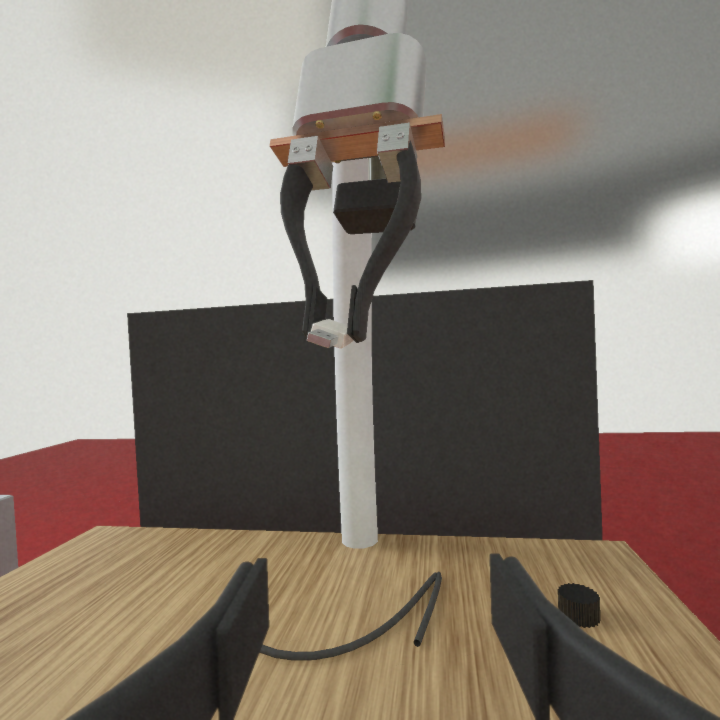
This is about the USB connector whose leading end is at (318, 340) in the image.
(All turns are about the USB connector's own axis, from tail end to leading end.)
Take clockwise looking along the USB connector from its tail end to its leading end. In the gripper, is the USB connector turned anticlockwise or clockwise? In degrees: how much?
18 degrees anticlockwise
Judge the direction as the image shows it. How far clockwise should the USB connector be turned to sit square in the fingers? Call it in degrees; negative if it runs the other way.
-18
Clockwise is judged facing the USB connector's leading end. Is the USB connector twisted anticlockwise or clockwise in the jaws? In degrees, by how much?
18 degrees clockwise
